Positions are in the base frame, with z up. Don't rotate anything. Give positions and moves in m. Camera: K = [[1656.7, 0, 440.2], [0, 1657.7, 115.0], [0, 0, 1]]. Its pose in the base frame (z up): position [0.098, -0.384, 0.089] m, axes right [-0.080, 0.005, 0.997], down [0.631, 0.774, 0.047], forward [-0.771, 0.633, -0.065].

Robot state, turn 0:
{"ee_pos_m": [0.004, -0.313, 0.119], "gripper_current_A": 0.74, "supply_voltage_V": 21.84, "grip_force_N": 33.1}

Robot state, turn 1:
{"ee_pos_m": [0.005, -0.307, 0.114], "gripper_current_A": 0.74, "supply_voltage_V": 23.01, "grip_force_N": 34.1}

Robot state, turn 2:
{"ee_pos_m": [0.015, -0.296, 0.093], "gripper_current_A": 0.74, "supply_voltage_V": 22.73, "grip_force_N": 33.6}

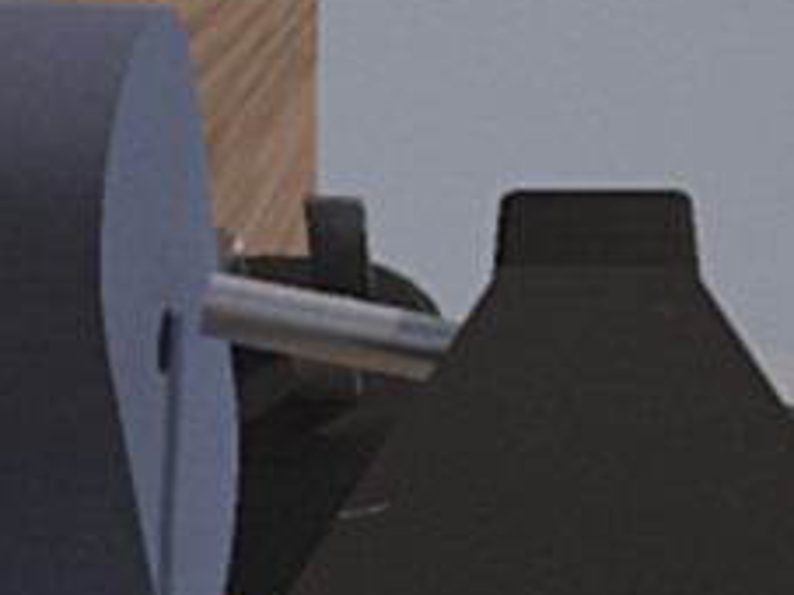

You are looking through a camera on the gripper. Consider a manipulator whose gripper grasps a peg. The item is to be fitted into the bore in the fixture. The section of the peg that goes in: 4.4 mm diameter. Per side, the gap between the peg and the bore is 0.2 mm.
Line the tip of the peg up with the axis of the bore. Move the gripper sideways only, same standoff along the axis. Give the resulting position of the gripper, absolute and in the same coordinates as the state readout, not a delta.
[0.019, -0.296, 0.093]

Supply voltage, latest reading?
22.73 V
